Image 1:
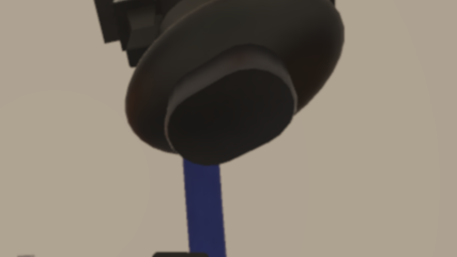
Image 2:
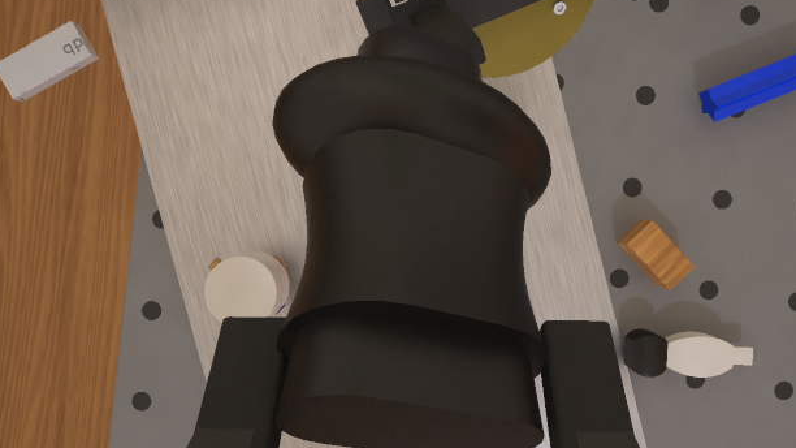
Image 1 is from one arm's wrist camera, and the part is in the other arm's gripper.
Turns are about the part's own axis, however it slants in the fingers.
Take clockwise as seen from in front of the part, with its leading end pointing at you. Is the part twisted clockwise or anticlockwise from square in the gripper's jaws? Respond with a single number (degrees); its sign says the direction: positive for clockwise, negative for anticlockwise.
-23

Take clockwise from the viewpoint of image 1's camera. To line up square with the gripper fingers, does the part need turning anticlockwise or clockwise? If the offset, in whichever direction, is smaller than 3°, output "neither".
Clockwise
